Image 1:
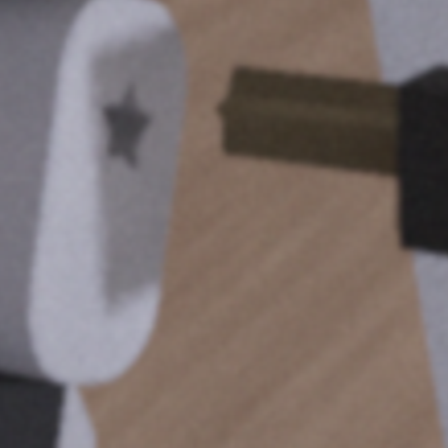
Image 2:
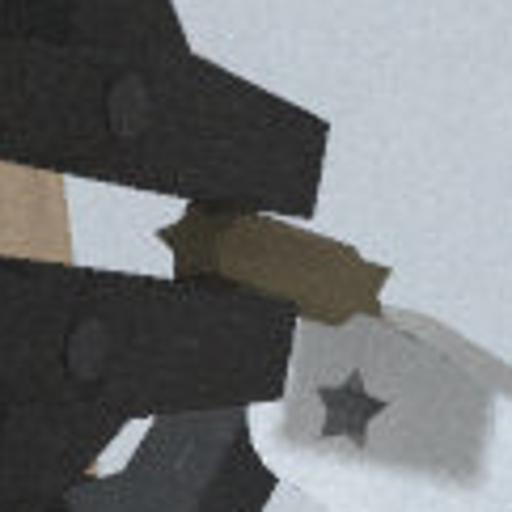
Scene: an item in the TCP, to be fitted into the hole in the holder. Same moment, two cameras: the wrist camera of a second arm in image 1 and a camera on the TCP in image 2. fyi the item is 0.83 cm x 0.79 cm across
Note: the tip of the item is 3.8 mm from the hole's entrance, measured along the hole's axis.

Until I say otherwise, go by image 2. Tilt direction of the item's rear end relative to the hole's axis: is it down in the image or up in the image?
up
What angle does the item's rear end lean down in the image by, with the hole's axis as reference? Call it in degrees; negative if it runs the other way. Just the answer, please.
-2
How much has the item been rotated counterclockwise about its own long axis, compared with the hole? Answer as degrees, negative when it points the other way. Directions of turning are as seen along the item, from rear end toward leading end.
19
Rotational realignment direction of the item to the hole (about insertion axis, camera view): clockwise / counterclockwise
clockwise
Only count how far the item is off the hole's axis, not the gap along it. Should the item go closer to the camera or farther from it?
Farther
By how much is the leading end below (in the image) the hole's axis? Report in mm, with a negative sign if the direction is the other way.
-12.1
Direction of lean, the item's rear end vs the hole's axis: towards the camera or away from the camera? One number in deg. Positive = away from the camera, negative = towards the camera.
-1
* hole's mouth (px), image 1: (126,128)
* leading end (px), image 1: (232,110)
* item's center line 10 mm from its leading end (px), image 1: (329,122)
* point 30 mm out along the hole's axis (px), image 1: (438,166)
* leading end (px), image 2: (358,289)
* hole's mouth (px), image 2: (348,409)
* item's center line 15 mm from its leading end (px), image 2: (282,266)
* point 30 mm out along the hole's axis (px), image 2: (176,395)
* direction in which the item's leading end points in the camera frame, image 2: [0.37, 0.10, 0.92]
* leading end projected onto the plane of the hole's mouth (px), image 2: (377,293)
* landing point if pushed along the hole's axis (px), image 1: (196,106)
